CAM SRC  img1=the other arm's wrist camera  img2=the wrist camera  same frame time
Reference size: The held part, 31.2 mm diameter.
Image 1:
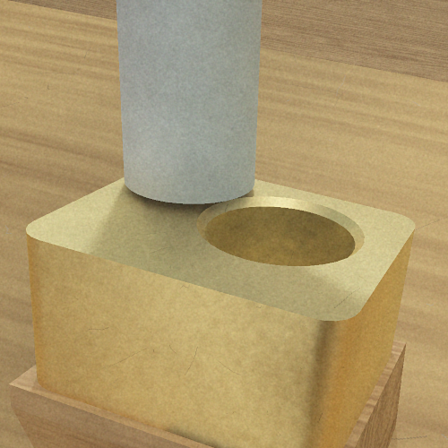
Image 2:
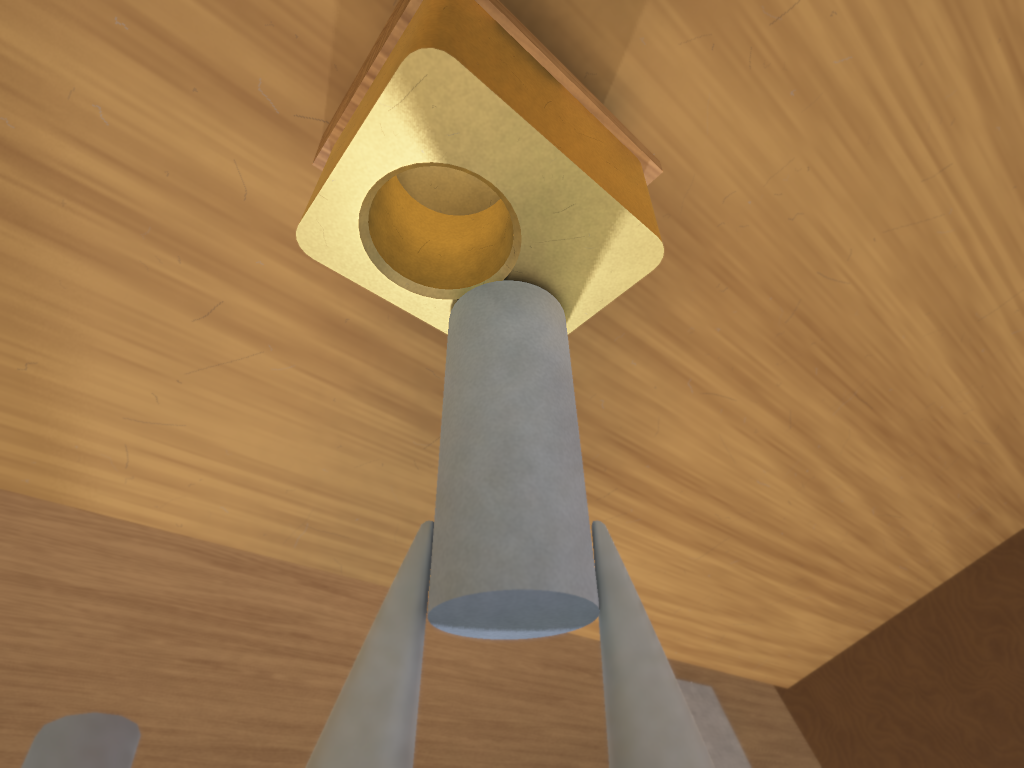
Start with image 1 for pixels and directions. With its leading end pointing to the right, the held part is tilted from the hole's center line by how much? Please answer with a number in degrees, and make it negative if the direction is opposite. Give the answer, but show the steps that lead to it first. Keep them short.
Leading end at (190, 180)
30 mm back along its center line: (190, 54)
If it were straight, that would be at (195, 54)
The difference has a component of 4.8 px to the left
At about 4.53 px/mm, that's 4.8 / 4.53 = 1.1 mm
Its rear end leans asin(1.1 / 30) = 2° that way, so its leading end points to the right
Answer: 2

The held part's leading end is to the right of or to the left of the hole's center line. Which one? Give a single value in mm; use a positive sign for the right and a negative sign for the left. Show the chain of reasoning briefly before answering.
Leading end at (190, 180), hole at (281, 227)
Gap along the axis ≈ 1.7 mm
Pushed straight in, it lands at (190, 186)
Its miss has a component of 93.6 px to the left
Scale that way ≈ 4.31 px/mm
Offset = 93.6 / 4.31 = 21.7 mm
Answer: -21.7

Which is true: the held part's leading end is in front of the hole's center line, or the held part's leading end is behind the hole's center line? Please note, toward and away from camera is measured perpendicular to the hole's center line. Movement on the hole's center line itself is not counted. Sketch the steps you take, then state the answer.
Image 1: leading end at (190, 180), hole at (281, 227)
Image 2: leading end at (507, 325), hole at (441, 238)
Let g be the gap along the axis, d the offset away from image 1's camera, and s the offset to the right in image 1
s ≈ -21.7 mm
In image 1 it looks 9.3 mm out along the axis: 0.92 g + 0.4 d + 0.03 s = 9.3
In image 2 it looks 18.7 mm out along the axis: 0.59 g + 0.8 d - 0.03 s = 18.7
Solving: g = 1.5 mm, d = 21.5 mm
Answer: Behind
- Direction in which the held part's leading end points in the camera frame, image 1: [-0.08, 0.89, 0.44]
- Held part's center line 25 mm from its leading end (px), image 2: (509, 400)
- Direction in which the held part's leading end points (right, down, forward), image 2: [-0.03, -0.78, 0.62]
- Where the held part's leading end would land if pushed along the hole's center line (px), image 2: (507, 321)
